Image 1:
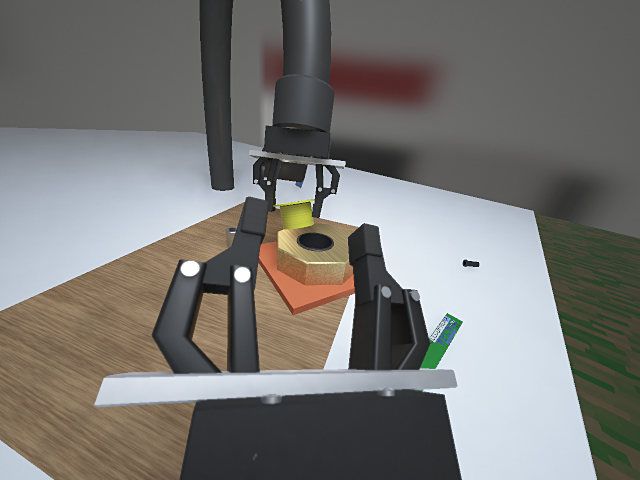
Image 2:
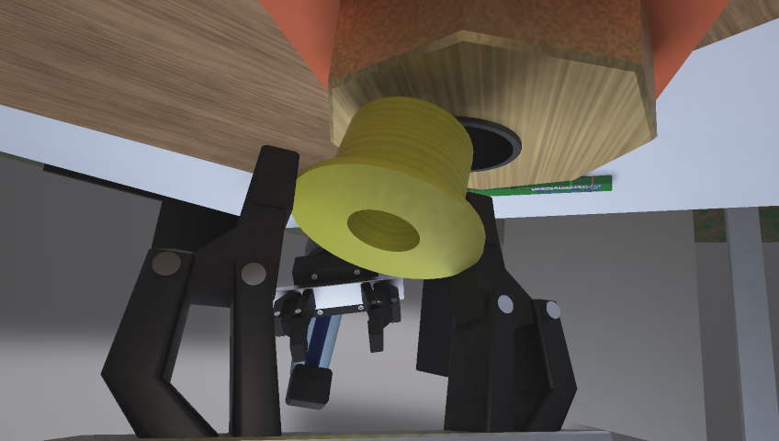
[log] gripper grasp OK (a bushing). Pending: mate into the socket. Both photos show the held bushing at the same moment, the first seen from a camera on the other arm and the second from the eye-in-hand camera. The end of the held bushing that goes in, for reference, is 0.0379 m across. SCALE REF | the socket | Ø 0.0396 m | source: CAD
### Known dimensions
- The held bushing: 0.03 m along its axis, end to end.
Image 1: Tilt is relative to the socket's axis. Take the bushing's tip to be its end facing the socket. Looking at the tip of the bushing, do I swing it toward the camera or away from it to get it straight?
Away

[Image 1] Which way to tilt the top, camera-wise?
Toward the camera.

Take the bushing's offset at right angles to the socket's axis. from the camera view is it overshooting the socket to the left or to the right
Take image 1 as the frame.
to the left

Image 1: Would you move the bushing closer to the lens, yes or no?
Yes

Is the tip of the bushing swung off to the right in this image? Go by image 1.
Yes.
